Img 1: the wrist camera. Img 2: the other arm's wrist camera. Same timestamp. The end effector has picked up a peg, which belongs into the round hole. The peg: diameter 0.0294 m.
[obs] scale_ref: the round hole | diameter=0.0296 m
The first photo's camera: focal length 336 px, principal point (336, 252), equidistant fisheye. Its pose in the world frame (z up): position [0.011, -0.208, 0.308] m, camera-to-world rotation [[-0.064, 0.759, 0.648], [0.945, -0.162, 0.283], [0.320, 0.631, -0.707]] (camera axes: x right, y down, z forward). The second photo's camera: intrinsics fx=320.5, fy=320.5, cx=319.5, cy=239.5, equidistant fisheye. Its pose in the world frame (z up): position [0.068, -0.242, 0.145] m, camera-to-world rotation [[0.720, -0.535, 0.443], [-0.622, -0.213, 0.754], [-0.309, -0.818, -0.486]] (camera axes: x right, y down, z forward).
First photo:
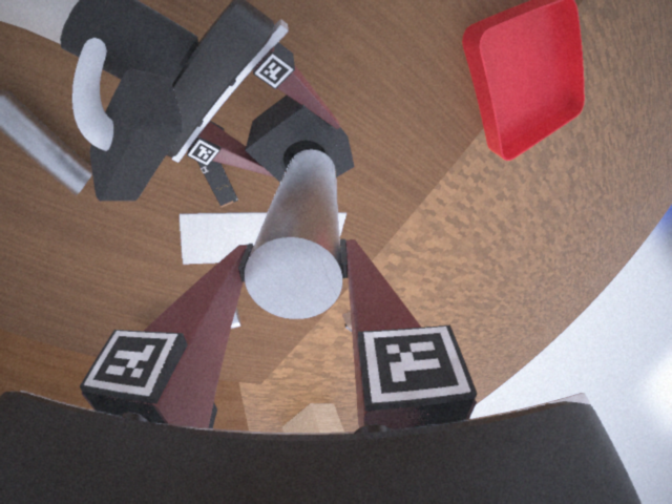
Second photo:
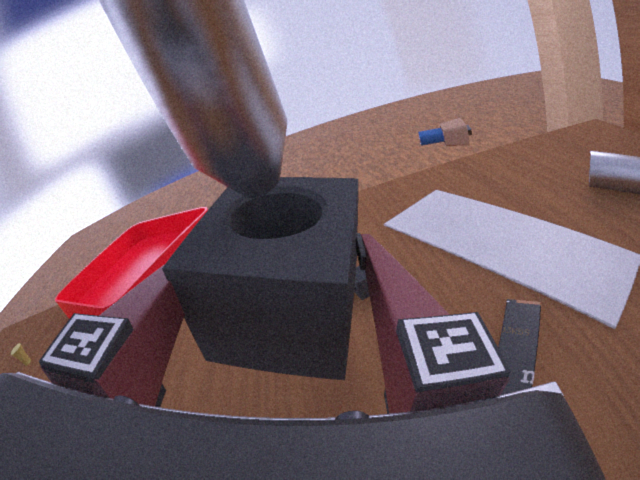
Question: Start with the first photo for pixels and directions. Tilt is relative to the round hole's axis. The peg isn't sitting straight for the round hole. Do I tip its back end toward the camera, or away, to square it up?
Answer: Away
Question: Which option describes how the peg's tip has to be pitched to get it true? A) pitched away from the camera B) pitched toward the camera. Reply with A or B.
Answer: B
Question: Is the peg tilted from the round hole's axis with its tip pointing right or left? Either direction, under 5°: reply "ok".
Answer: ok
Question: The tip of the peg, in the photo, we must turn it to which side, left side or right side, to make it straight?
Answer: left
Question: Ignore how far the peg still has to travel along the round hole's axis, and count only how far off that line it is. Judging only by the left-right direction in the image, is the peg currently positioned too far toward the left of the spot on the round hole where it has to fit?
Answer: No
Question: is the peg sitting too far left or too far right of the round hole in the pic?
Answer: too far right
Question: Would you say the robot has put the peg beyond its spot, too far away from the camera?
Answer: No
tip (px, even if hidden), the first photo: (312, 166)
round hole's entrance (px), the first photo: (305, 160)
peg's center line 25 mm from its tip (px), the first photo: (310, 177)
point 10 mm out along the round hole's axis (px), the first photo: (305, 169)
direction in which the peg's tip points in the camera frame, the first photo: [-0.02, -0.49, 0.87]
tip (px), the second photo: (259, 181)
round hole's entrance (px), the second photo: (275, 208)
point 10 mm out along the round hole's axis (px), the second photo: (271, 180)
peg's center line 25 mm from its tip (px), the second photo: (226, 115)
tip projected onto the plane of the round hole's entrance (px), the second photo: (262, 206)
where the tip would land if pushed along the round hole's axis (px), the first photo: (312, 158)
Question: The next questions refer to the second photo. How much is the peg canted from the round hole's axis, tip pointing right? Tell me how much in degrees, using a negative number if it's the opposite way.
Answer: 14.2
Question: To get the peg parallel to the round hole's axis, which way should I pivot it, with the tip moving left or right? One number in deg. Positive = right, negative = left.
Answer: -14.2
